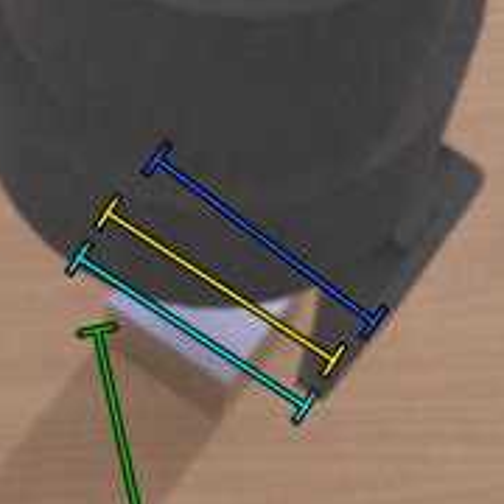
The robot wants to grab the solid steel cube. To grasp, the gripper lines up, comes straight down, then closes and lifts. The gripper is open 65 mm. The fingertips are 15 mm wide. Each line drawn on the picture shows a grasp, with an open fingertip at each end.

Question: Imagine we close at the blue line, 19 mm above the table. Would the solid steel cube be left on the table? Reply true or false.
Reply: false
